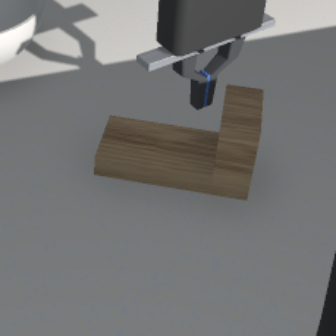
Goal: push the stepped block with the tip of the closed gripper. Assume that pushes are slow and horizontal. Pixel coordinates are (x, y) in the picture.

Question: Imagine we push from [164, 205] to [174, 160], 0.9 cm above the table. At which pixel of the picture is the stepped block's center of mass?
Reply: [198, 147]

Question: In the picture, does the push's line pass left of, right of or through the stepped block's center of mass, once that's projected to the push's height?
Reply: Left of it

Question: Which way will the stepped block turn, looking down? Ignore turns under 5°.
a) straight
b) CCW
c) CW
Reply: c
